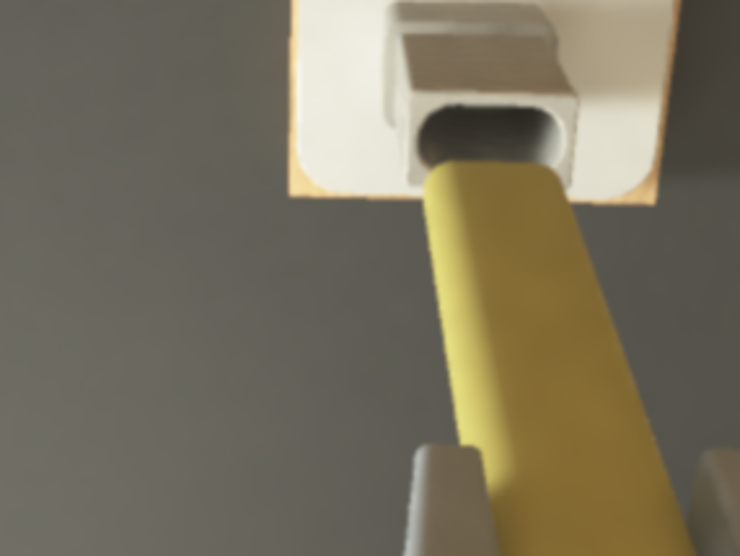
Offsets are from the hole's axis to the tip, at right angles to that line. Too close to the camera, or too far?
Too close.

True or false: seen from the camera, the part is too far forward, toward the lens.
True

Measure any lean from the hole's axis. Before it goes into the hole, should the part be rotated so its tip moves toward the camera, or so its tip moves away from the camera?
It should be rotated so its tip moves away from the camera.

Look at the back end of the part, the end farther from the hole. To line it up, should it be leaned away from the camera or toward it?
Toward it

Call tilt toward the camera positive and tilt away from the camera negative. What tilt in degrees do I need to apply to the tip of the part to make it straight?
-4°

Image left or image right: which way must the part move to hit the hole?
Image right

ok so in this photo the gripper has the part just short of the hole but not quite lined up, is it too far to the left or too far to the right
too far to the left
